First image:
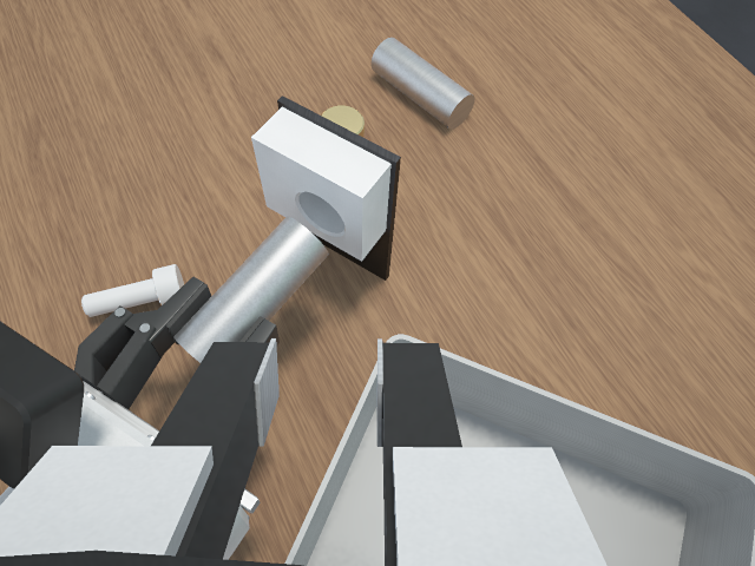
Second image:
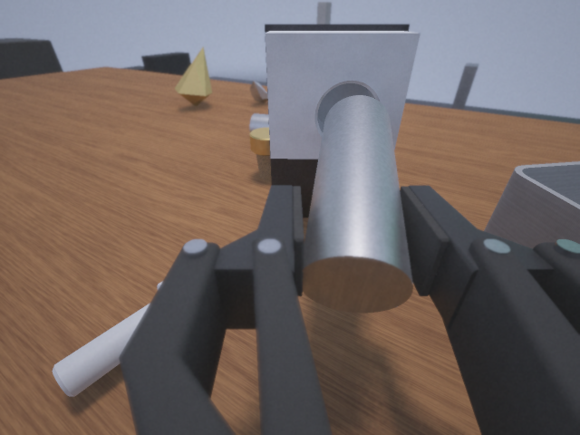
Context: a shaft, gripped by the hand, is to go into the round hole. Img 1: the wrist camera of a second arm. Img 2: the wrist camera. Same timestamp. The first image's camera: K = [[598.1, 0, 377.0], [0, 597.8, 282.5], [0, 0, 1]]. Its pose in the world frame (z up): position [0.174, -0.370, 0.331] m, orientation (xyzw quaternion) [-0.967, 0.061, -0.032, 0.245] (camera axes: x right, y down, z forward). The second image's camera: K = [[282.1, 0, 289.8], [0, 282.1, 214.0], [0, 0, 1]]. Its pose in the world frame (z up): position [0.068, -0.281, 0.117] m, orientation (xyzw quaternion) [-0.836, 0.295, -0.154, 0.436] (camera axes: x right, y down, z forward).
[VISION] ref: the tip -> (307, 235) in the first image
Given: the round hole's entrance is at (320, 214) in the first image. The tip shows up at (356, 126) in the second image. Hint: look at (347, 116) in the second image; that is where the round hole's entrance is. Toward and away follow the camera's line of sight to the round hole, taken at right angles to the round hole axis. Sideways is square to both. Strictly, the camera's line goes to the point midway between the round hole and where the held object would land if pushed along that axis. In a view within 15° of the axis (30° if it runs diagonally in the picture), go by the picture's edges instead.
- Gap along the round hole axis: 13.5 mm
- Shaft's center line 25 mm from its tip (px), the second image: (355, 160)
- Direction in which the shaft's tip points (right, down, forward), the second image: [0.17, -0.73, 0.67]
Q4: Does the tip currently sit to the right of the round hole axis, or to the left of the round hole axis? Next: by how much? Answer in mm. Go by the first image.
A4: 2.1 mm right
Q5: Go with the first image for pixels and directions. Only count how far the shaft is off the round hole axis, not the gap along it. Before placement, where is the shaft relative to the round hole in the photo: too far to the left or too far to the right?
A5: It's too far to the right.
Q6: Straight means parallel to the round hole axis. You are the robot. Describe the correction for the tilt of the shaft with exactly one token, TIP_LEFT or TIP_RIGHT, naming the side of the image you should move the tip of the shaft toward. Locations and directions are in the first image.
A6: TIP_LEFT
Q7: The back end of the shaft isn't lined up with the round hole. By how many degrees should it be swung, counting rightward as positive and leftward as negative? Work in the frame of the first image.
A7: +2°
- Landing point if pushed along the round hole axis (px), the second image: (351, 117)
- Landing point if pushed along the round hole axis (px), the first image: (323, 217)
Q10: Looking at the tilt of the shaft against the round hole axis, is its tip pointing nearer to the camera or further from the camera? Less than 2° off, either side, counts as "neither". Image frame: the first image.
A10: Nearer
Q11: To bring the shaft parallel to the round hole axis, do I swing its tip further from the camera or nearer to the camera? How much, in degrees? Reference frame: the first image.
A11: 15° further
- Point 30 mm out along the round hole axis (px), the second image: (358, 138)
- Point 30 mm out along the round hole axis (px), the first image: (284, 256)
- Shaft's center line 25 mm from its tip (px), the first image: (273, 272)
